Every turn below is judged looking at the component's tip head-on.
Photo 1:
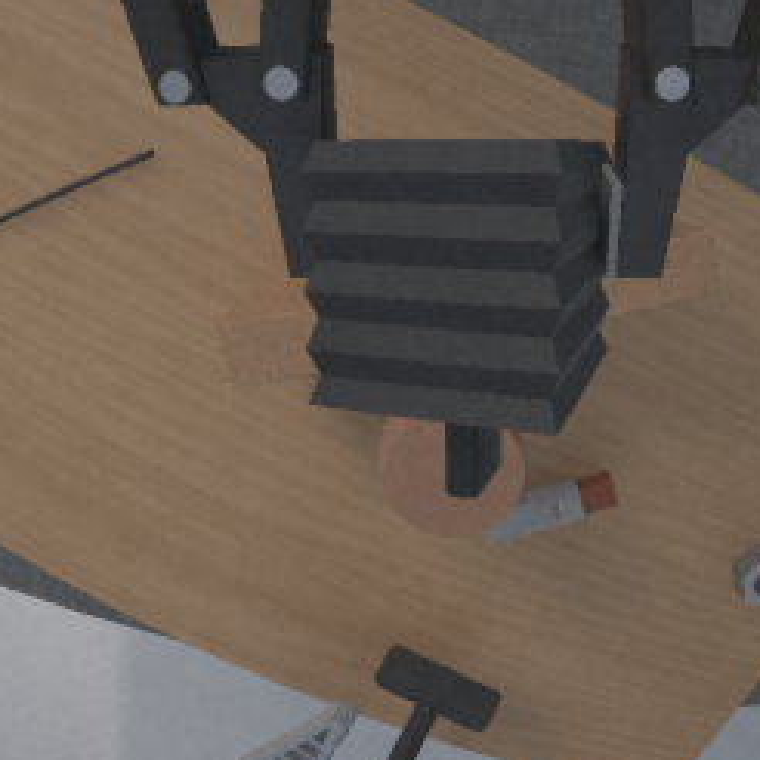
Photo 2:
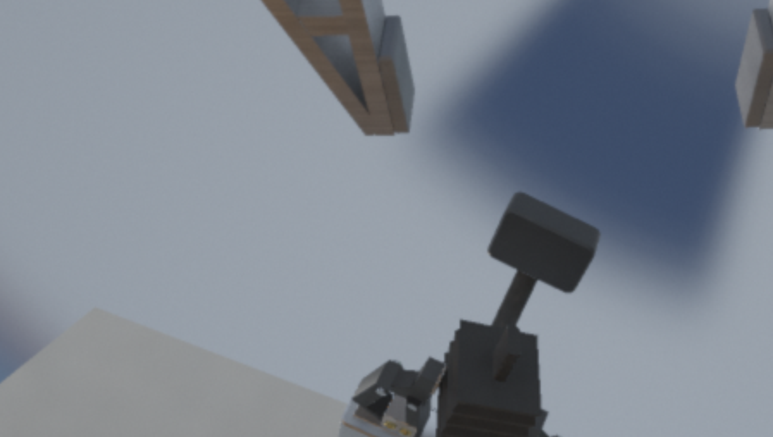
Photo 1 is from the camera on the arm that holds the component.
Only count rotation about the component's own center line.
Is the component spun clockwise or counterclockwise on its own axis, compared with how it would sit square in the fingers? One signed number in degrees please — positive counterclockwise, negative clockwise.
18

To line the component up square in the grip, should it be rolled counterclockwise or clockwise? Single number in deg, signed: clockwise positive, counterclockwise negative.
18
